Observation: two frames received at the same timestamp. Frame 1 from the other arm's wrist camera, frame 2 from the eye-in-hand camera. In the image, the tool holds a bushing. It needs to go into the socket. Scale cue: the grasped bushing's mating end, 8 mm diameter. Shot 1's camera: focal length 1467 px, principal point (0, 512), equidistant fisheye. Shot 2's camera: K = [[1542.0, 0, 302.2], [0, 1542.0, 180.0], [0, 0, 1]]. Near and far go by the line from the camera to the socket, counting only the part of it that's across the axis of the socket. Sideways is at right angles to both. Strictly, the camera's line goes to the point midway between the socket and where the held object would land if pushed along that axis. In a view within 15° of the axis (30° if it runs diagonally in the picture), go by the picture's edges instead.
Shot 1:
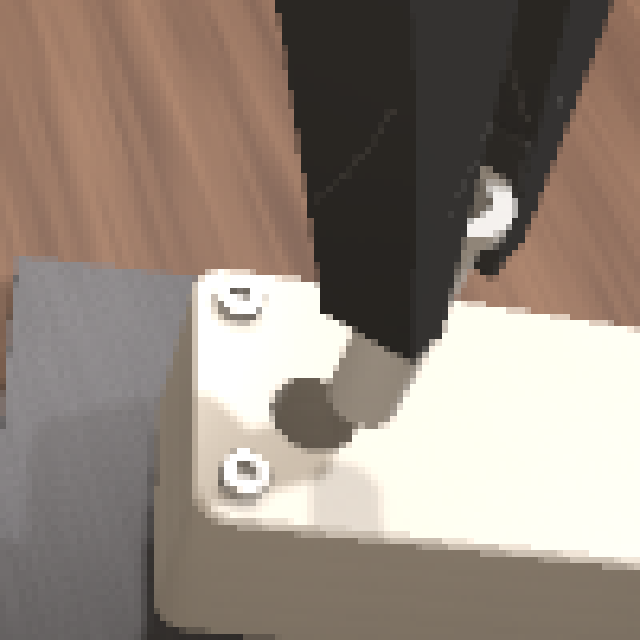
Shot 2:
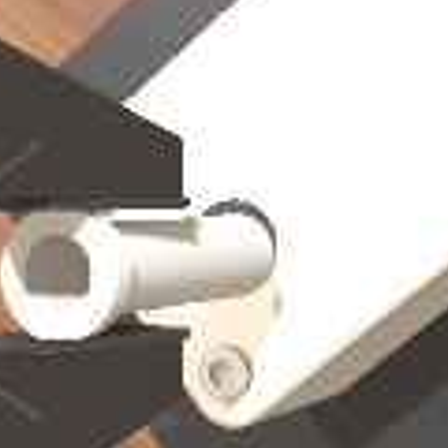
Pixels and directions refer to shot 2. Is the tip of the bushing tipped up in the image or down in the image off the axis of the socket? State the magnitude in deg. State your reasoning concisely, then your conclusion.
Tip at (237, 255)
30 mm back along its center line: (75, 272)
If it were straight, that would be at (75, 272)
The difference has a component of 0.0 px down in the image
At about 12.51 px/mm, that's 0.0 / 12.51 = 0.0 mm
Its tail end leans asin(0.0 / 30) = 0° that way
Answer: 0°
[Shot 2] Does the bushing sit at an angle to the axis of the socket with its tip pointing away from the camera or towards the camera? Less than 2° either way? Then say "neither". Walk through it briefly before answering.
If it were straight, the bushing would be seen about 26° from end-on
It's seen about 26° from end-on
Its tail end leans 26 - 26 = 0°
Answer: neither
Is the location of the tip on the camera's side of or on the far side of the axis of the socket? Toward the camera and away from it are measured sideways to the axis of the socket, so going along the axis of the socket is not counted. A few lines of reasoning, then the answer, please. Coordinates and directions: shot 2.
Shot 2: tip at (237, 255), socket at (233, 247)
Shot 1: tip at (363, 397), socket at (314, 414)
Let g be the gap along the axis, d the offset away from shot 2's camera, and s the offset downward in shot 2
s ≈ 0.8 mm
In shot 2 it looks -0.3 mm out along the axis: 0.44 g + 0.9 d - 0.01 s = -0.3
In shot 1 it looks 3.9 mm out along the axis: 0.62 g + 0.14 d - 0.78 s = 3.9
Solving: g = 8.3 mm, d = -4.4 mm
Answer: camera's side
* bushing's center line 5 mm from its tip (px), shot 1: (376, 369)
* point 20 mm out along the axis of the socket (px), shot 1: (362, 303)
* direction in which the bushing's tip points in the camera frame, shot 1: [-0.08, 0.51, 0.86]
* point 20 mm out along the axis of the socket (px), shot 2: (138, 256)
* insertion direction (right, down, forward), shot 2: [0.39, 0.00, 0.92]
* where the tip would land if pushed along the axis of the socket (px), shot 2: (272, 251)
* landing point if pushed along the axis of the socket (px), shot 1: (343, 439)
